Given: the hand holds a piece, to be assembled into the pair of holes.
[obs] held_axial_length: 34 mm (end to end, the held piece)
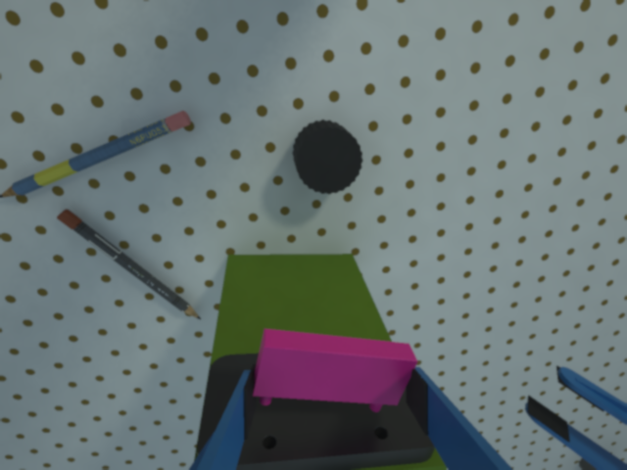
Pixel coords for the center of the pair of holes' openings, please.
[326, 437]
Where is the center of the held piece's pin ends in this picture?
[321, 404]
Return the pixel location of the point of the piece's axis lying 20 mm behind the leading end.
[333, 370]
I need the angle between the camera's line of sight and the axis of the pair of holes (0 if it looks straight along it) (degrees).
34
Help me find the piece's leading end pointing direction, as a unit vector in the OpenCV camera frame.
[-0.23, 0.88, 0.42]
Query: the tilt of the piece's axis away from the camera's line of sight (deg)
41
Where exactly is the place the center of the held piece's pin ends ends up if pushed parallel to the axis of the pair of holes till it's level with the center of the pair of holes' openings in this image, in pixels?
[319, 423]
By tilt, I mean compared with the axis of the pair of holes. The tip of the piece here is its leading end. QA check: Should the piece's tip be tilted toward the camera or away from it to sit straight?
The tip should be tilted 2° away from the camera.
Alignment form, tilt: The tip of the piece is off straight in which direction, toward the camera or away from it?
The tip is off straight by 2° toward the camera.
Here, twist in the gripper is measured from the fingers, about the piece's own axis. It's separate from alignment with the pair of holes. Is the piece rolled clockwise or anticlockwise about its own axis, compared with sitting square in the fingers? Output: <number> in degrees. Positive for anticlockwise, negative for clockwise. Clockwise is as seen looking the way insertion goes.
+5
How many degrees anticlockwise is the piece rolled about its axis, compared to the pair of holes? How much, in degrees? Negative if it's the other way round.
-1
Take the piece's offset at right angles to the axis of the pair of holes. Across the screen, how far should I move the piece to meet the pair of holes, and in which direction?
3.8 mm to the right
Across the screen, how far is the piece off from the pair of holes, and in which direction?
3.8 mm to the left
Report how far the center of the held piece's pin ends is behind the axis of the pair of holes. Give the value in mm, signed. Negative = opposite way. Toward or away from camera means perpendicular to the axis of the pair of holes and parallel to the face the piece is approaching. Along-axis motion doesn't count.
+5.5
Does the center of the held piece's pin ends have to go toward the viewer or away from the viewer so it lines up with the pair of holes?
toward
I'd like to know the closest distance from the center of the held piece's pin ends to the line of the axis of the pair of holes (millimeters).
6.7
